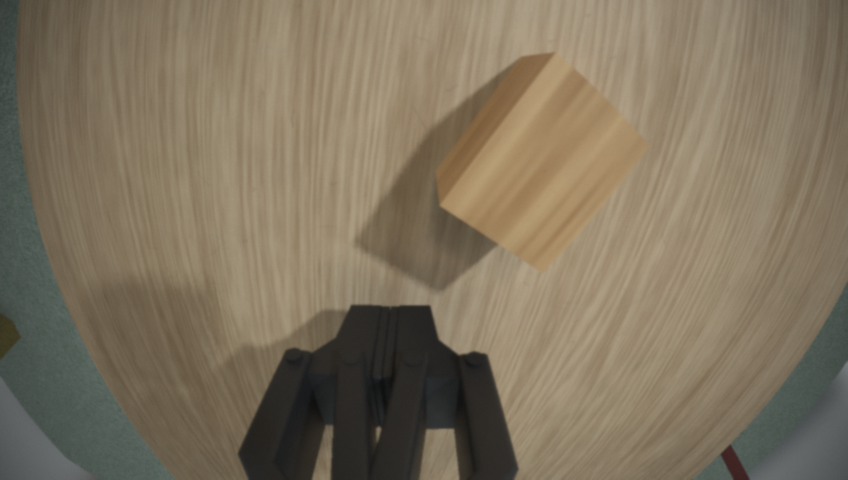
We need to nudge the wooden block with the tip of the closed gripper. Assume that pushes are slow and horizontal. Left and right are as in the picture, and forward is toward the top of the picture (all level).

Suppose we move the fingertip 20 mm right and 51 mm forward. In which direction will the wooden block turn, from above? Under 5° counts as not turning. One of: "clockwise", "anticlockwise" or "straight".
clockwise

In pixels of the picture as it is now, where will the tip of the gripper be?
[462, 180]

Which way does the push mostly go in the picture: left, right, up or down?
up
